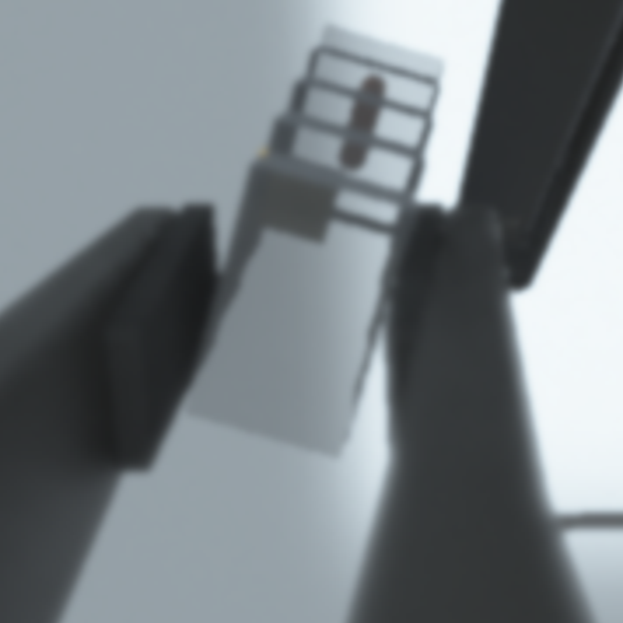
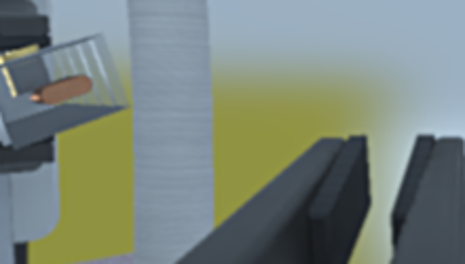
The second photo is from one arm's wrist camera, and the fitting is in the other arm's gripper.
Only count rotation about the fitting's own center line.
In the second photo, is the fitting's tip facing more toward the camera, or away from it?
toward
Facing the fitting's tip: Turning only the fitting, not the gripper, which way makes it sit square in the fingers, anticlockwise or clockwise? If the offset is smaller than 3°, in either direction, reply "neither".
clockwise
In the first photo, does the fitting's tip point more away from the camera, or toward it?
away
